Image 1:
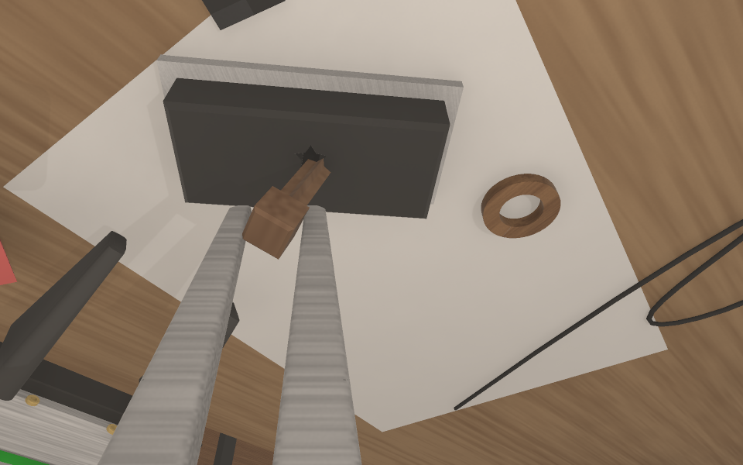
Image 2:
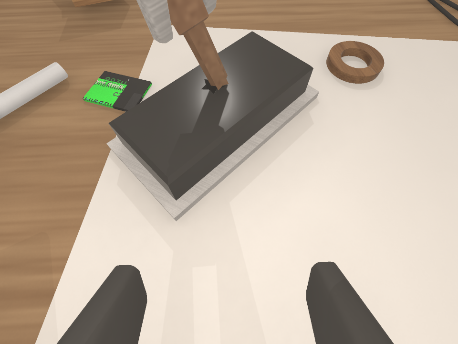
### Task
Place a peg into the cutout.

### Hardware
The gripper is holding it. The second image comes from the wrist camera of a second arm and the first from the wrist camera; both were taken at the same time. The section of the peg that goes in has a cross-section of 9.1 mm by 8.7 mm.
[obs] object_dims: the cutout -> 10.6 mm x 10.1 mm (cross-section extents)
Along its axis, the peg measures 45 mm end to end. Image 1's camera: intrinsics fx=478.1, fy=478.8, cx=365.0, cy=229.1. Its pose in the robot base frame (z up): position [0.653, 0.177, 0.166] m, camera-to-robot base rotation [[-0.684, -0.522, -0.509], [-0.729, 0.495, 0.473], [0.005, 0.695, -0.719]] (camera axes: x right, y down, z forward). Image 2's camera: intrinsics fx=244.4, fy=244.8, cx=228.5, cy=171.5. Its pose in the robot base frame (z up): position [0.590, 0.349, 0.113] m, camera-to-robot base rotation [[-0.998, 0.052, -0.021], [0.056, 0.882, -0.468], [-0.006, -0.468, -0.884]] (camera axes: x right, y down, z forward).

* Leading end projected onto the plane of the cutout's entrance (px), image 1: (318, 166)

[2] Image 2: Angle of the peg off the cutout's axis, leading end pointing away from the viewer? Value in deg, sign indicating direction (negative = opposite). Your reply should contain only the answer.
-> 1
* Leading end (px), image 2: (220, 82)

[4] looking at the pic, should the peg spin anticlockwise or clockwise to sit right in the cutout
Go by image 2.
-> anticlockwise

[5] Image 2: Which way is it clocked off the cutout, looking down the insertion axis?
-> Clockwise

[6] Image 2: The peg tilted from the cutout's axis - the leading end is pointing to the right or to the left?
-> Right

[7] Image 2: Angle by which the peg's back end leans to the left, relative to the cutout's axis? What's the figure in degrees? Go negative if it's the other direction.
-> 19

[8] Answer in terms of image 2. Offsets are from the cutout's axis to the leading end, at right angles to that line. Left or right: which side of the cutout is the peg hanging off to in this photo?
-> right

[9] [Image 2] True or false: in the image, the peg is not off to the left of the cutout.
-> True
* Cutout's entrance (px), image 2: (212, 85)
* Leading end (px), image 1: (317, 169)
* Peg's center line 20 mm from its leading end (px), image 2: (202, 46)
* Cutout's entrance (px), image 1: (310, 159)
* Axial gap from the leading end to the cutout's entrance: 2 mm
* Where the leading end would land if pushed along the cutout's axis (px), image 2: (220, 85)
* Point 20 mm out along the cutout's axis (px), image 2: (209, 46)
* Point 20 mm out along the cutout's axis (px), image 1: (305, 196)
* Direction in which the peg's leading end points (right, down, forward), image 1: [0.23, -0.50, 0.83]
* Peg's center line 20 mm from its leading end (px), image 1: (297, 194)

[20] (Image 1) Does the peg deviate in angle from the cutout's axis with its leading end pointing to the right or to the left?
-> Right

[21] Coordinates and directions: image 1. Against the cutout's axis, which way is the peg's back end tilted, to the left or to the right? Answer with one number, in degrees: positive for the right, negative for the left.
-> -16
